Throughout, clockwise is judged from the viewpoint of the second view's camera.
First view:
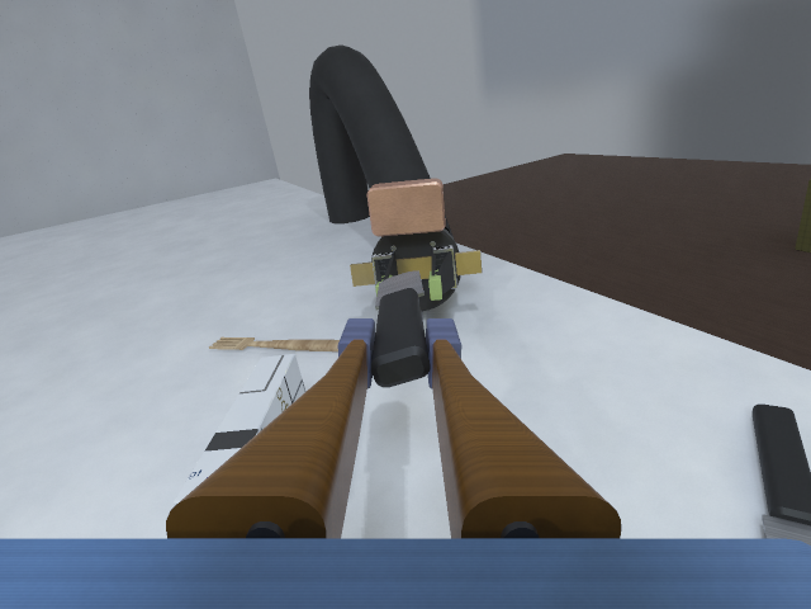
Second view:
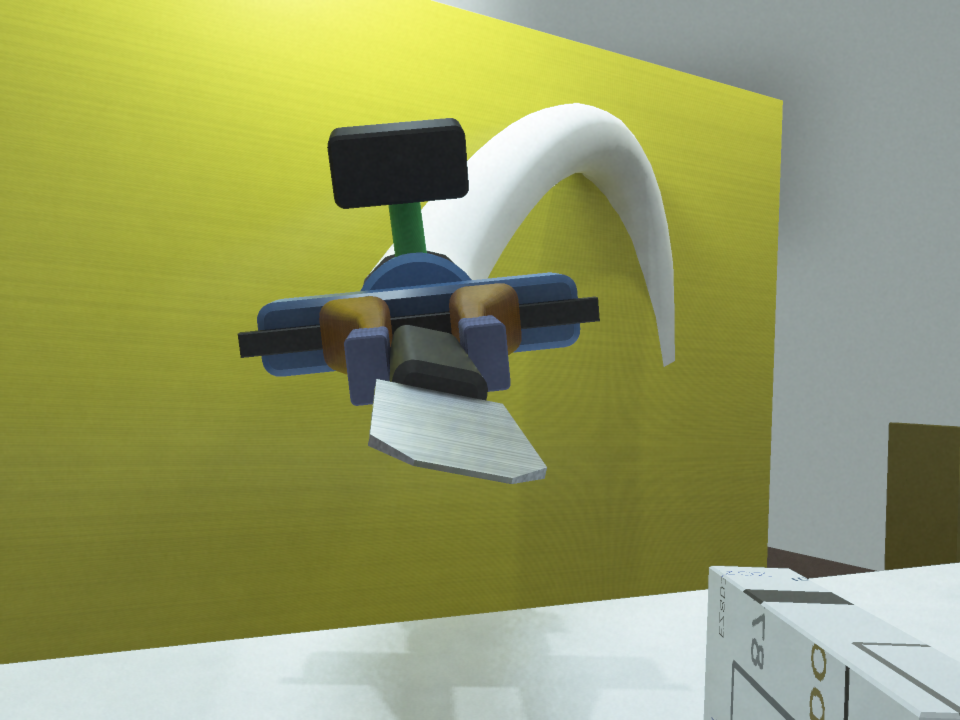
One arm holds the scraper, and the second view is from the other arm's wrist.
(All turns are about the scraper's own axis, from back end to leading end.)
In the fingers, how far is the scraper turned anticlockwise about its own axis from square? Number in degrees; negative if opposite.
-17.5
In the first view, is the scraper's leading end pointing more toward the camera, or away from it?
away
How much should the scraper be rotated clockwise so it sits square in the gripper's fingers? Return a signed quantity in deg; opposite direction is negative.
-17.5
